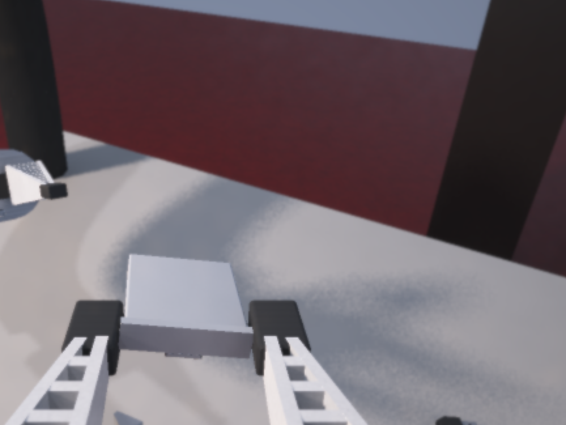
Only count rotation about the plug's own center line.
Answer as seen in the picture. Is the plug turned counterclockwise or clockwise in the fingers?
clockwise
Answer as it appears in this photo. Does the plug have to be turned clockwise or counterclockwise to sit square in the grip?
counterclockwise
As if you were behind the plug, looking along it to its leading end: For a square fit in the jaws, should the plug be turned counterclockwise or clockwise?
counterclockwise
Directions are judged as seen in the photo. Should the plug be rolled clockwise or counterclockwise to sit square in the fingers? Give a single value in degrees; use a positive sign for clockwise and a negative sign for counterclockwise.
-8
